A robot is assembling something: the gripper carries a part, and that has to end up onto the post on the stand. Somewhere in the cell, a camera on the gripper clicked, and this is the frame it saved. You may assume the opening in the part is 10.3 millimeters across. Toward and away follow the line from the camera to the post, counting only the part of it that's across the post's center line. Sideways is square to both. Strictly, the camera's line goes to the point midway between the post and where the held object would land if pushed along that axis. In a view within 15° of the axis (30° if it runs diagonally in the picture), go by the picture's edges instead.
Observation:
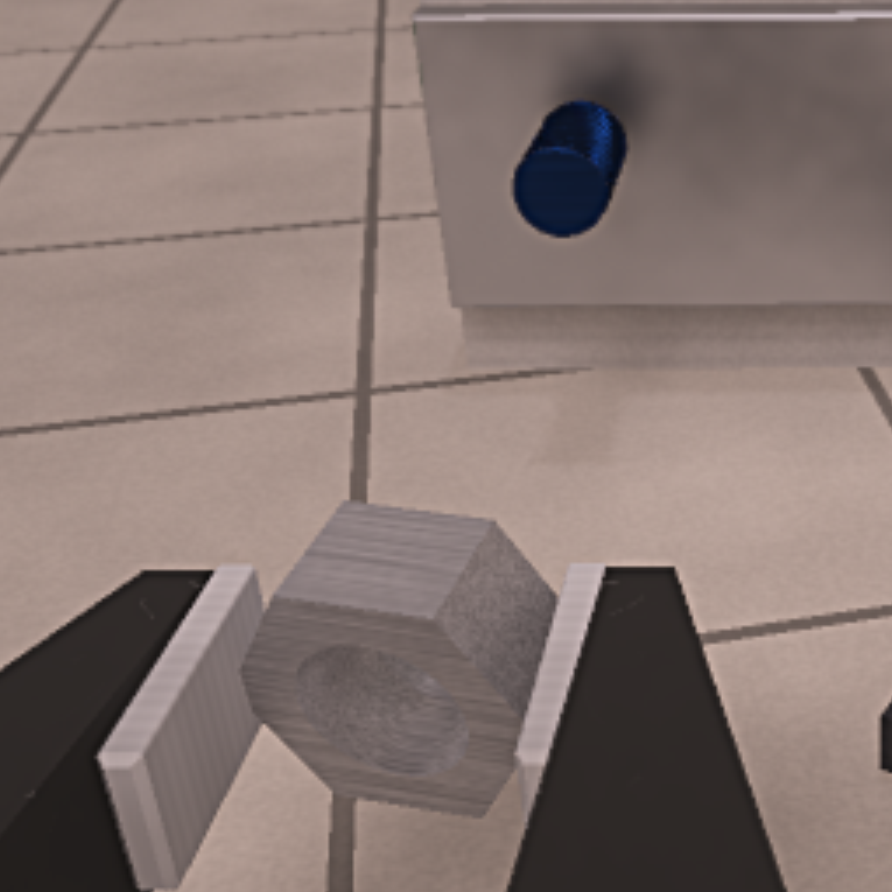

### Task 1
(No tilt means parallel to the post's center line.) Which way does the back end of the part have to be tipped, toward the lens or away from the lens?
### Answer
Toward the lens

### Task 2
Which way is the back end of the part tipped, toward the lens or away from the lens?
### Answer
Away from the lens

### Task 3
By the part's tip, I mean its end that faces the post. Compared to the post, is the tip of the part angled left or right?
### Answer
Right.

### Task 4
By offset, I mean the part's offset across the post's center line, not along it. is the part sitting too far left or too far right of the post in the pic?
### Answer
too far right

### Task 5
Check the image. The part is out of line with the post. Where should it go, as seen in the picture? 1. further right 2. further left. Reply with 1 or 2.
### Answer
2

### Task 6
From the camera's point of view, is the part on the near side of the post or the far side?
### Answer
The near side.

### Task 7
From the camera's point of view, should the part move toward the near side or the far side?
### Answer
Toward the far side.

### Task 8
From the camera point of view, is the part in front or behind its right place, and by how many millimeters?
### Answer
In front, 2.3 mm
